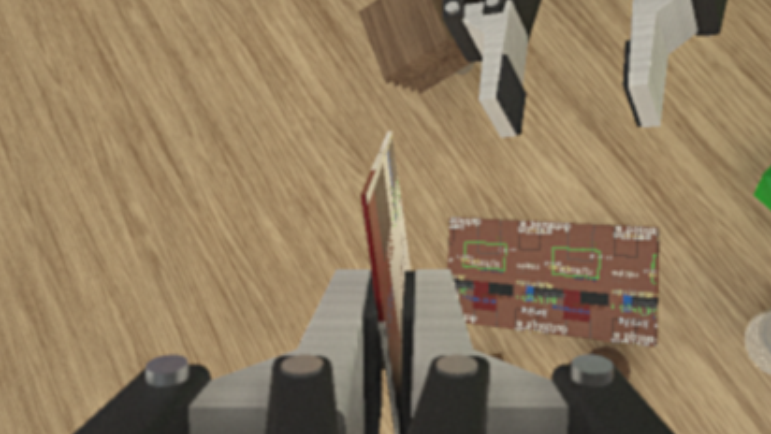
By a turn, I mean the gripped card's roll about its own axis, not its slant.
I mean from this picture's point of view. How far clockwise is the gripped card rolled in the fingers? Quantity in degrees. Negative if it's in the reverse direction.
-7.6
